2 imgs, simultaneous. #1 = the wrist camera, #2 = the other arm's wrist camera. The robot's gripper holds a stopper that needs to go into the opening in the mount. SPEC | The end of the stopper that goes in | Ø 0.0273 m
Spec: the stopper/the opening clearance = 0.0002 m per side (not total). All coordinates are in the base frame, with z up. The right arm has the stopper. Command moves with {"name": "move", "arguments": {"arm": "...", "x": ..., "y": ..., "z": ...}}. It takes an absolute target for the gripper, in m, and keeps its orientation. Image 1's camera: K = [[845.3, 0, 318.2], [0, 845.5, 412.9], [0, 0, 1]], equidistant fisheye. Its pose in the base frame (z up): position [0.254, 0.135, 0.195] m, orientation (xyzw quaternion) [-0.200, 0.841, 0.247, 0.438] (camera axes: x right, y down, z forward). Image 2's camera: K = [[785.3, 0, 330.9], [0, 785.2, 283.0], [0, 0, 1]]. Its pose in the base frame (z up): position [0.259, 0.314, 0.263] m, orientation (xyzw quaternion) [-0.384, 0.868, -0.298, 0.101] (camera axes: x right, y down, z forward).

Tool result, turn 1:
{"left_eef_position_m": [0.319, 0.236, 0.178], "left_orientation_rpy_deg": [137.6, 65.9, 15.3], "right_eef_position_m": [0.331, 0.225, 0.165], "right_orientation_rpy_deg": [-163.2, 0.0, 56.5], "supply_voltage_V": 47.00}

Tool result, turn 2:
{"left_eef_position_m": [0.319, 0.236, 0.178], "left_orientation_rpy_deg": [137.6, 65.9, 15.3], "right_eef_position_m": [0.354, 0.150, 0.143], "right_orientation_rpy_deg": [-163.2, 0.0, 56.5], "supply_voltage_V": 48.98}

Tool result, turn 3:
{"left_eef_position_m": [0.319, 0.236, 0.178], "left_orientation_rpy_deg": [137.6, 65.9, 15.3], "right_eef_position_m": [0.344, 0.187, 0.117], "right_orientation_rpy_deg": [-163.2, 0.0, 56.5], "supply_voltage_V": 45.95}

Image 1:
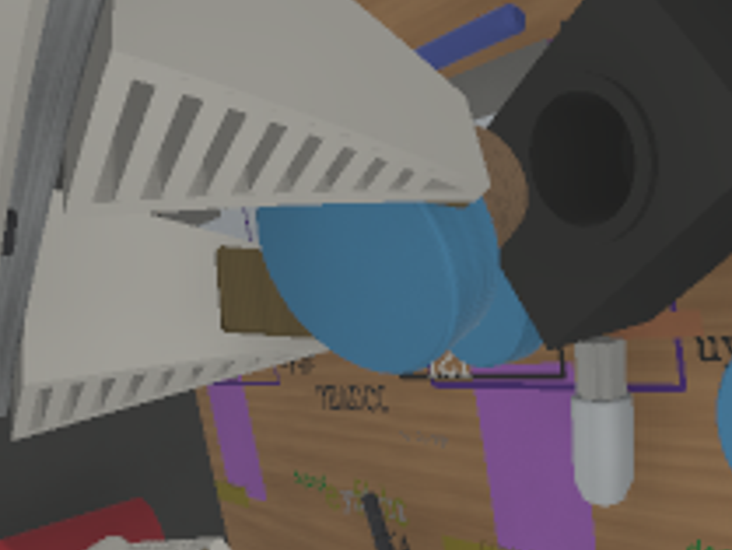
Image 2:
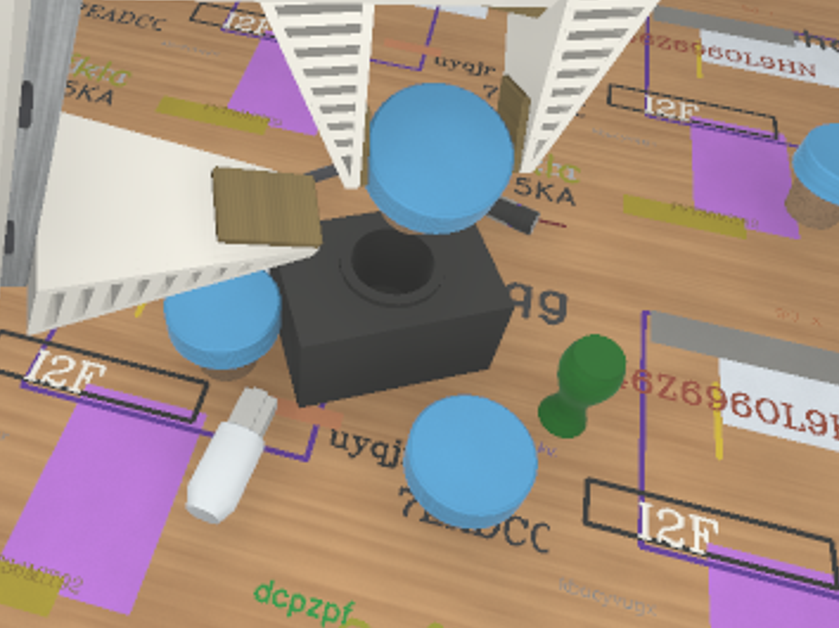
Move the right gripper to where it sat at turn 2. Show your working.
Now at [0.344, 0.187, 0.117]
Move by [0.010, -0.037, 0.026]
x: 0.344 + 0.010 = 0.354
y: 0.187 - 0.037 = 0.150
z: 0.117 + 0.026 = 0.143
=> {"name": "move", "arguments": {"arm": "right", "x": 0.354, "y": 0.150, "z": 0.143}}

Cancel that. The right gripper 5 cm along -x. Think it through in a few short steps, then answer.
Now at [0.344, 0.187, 0.117]
Move by [-0.050, 0.000, 0.000]
x: 0.344 - 0.050 = 0.294
y: 0.187 + 0.000 = 0.187
z: 0.117 + 0.000 = 0.117
=> {"name": "move", "arguments": {"arm": "right", "x": 0.294, "y": 0.187, "z": 0.117}}
